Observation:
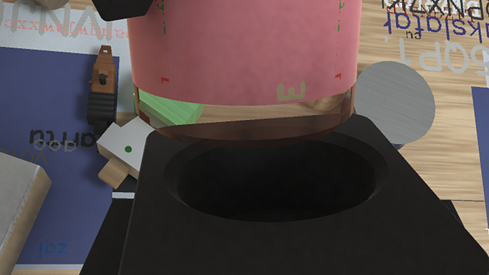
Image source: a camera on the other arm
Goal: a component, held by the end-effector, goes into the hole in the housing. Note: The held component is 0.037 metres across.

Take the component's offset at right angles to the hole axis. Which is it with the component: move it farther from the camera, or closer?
Move it farther from the camera, 4.7 mm.
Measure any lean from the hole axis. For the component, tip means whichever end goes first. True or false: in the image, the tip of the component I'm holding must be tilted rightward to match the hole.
True
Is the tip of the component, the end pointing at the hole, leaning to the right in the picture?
No
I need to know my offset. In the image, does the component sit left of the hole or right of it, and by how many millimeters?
Left of it, 5.0 mm
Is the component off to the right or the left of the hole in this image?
The left
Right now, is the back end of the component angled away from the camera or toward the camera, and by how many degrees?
Away from the camera, 2.0 degrees
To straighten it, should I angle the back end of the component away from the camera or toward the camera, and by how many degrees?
Toward the camera, 2.0 degrees
